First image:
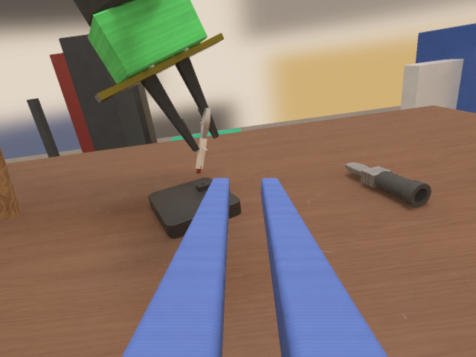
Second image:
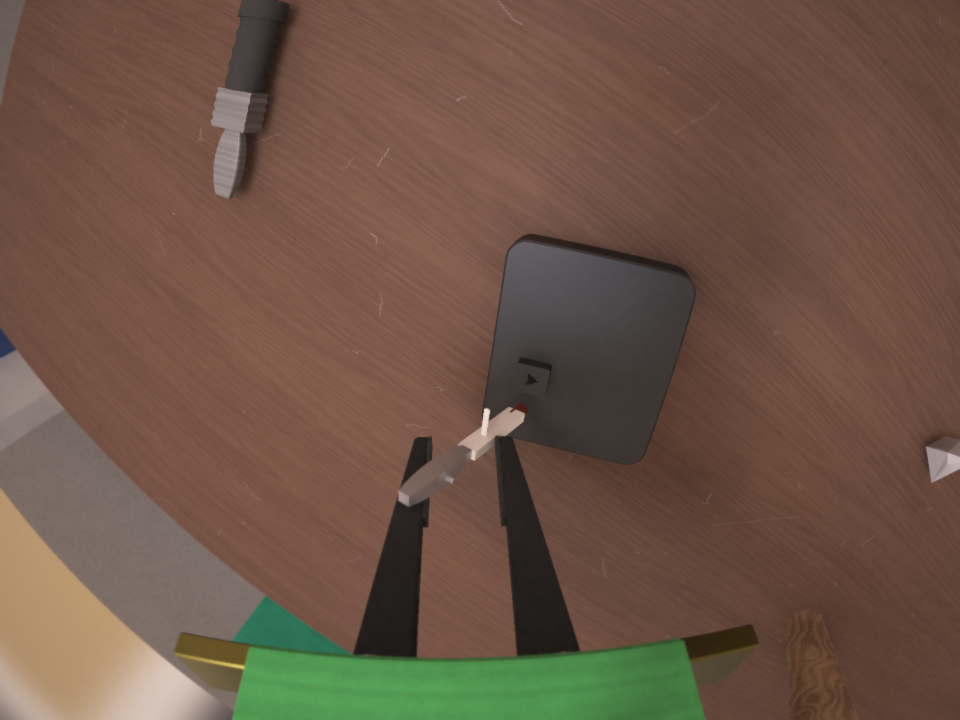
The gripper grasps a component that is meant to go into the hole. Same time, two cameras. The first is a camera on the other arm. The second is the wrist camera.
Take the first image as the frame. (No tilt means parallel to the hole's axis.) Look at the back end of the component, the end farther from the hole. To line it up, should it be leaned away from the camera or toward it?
Toward it
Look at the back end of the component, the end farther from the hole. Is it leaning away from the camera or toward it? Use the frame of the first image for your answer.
Away
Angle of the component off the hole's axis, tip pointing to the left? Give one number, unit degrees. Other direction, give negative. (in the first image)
18
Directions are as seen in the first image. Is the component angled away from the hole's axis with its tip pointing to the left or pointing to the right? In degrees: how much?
Left, 18°
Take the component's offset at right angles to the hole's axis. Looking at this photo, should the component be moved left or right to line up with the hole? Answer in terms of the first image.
It should be moved right.
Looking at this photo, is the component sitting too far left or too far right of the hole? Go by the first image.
It's sitting too far left.
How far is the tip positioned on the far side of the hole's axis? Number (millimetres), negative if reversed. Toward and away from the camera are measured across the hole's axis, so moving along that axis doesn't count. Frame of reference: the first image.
6
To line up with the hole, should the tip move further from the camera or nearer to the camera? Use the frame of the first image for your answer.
Nearer
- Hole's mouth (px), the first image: x=202, y=183
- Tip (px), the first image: x=198, y=173
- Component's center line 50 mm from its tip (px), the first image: x=205, y=122
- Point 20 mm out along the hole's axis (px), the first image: x=199, y=164
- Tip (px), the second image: x=523, y=408
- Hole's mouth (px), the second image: x=531, y=380
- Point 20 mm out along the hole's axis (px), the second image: x=520, y=406
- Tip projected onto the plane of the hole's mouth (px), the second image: x=527, y=396
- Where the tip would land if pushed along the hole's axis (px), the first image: x=200, y=182
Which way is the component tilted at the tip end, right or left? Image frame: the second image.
Right
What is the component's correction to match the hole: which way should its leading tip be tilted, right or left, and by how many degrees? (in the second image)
Left, 19 degrees
